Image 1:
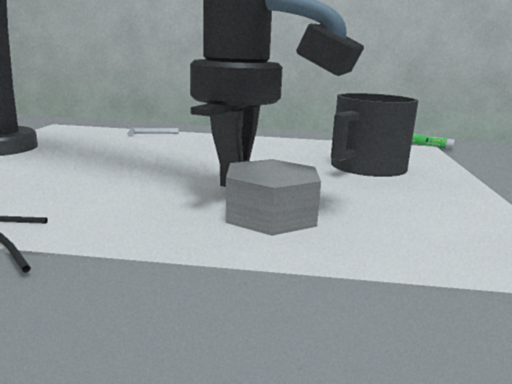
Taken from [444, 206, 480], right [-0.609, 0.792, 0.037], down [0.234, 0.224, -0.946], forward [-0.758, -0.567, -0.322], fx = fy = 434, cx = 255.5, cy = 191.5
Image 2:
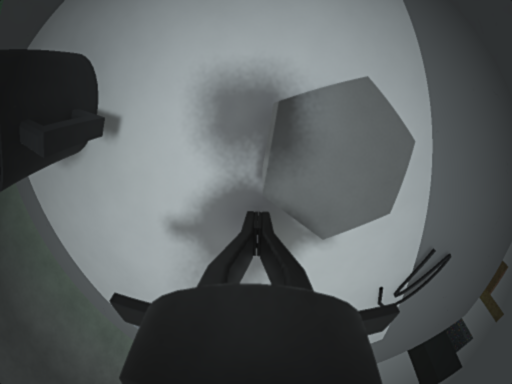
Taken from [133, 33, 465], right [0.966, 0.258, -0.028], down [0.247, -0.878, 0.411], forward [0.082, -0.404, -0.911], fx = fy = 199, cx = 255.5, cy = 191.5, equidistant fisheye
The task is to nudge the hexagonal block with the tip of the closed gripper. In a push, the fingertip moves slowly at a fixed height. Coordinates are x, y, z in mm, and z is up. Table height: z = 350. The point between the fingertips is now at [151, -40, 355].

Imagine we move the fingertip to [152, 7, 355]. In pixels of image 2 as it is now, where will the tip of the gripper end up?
[280, 160]

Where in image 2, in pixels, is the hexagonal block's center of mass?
[334, 155]

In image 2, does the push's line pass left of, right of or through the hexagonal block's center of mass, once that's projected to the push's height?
Left of it

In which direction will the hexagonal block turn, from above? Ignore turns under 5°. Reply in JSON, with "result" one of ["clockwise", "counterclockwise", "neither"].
{"result": "clockwise"}
